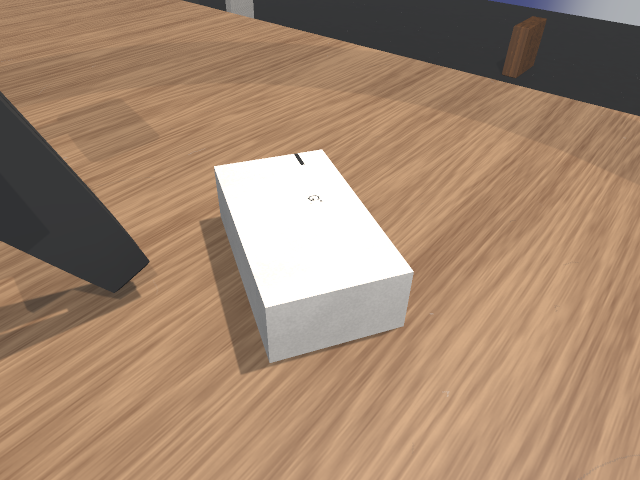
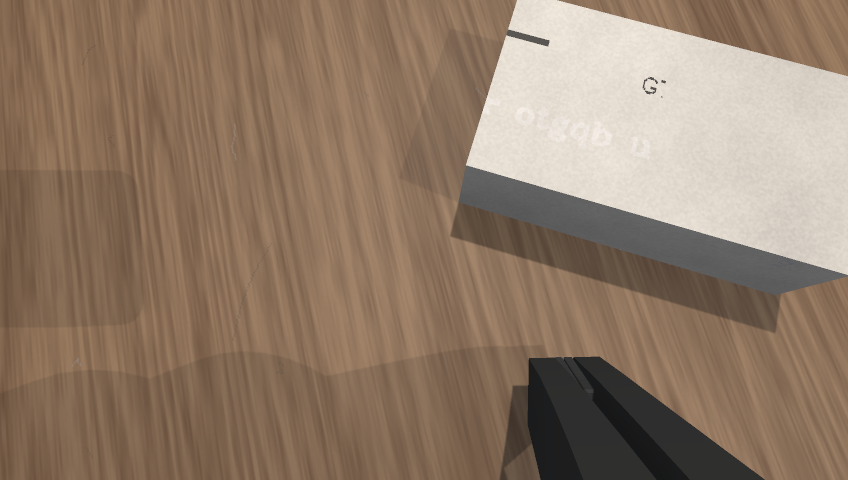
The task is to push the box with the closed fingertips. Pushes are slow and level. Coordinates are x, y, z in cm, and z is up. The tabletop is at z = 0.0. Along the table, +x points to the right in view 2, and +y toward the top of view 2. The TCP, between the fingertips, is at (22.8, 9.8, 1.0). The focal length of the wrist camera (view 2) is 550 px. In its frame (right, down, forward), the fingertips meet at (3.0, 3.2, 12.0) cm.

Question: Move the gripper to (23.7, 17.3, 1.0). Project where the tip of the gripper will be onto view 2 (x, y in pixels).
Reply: (579, 80)

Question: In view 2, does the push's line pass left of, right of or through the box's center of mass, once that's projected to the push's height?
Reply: Left of it

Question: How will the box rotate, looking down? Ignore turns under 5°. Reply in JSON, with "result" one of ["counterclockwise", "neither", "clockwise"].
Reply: {"result": "clockwise"}

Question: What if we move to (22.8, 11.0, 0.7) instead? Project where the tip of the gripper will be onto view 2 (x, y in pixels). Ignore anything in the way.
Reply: (555, 334)

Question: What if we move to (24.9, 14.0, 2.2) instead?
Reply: (661, 187)
